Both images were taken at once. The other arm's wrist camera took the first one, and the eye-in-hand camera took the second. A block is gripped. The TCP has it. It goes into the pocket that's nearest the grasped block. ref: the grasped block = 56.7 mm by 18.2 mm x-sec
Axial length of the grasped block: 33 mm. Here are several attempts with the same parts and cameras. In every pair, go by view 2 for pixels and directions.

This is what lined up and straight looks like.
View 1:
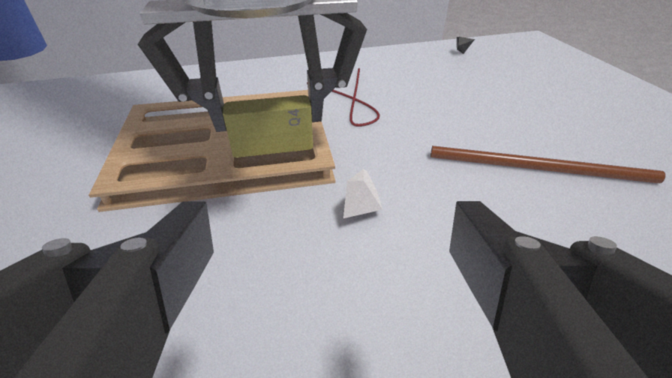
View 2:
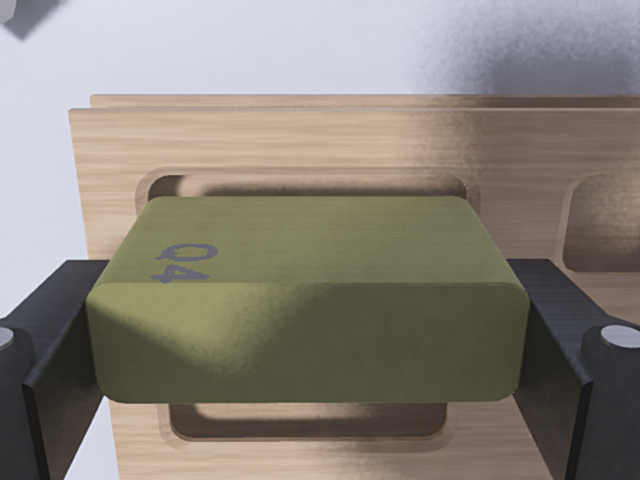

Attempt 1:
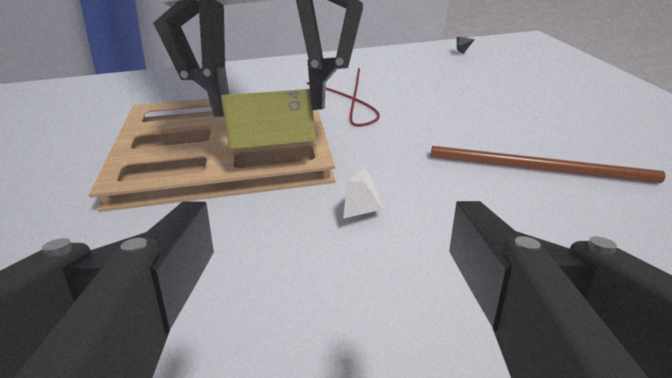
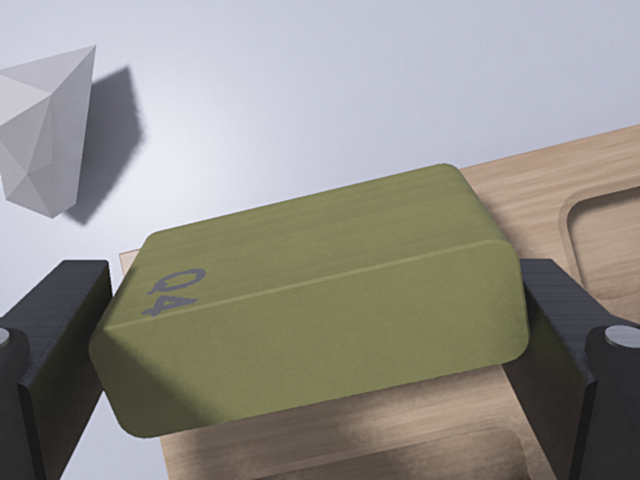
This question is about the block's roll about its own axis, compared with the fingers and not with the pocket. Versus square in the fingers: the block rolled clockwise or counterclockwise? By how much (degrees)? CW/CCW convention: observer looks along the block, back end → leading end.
Counterclockwise, 14 degrees
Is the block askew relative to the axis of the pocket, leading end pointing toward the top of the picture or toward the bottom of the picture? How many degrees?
Up, 25 degrees
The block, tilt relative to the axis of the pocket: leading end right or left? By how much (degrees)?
Left, 5 degrees

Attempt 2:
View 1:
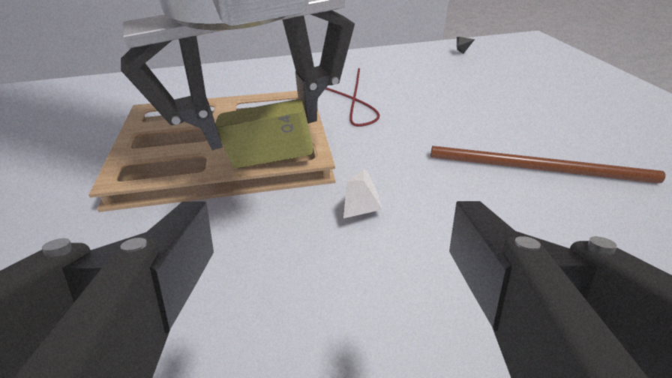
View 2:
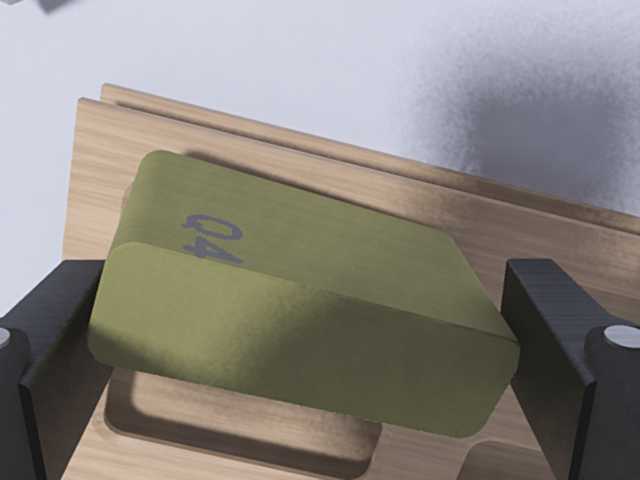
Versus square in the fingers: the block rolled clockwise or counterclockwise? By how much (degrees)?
Clockwise, 20 degrees
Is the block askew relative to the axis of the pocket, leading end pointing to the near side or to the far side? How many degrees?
Near side, 1 degree
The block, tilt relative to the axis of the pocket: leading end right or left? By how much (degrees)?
Left, 9 degrees
